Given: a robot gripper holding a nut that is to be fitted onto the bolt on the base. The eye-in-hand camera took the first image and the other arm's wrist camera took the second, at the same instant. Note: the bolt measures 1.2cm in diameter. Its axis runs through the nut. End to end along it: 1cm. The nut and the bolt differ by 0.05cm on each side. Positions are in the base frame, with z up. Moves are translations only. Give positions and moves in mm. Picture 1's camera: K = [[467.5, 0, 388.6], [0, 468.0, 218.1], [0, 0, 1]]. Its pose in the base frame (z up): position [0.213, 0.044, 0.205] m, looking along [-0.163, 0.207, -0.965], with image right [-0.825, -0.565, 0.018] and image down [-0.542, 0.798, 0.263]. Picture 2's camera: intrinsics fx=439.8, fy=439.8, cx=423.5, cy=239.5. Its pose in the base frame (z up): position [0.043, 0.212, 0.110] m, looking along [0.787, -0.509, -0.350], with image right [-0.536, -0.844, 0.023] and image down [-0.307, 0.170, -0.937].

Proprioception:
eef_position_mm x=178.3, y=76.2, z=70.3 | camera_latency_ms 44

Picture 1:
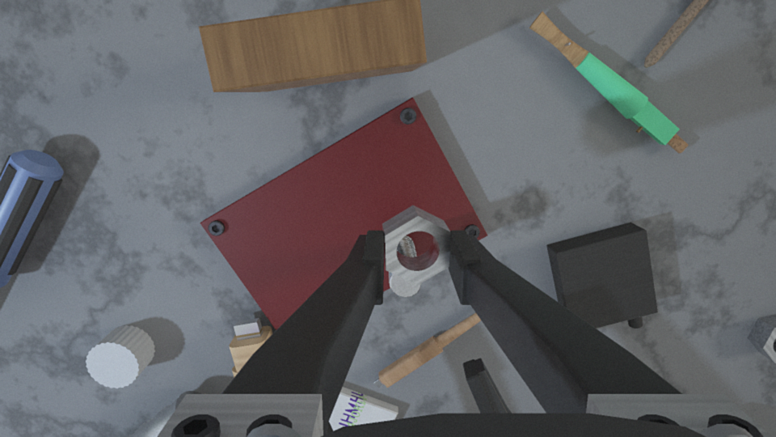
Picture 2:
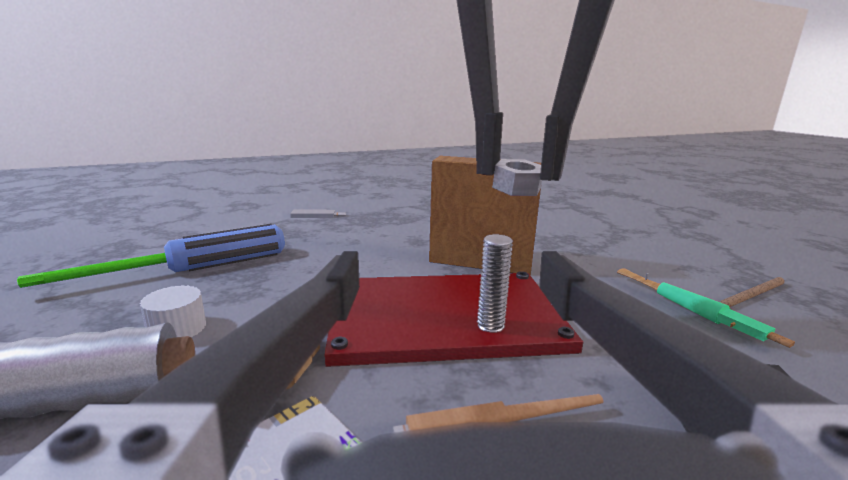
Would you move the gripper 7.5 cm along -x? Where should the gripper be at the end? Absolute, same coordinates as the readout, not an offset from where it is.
x=103.3, y=76.2, z=70.3

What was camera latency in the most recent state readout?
44 ms
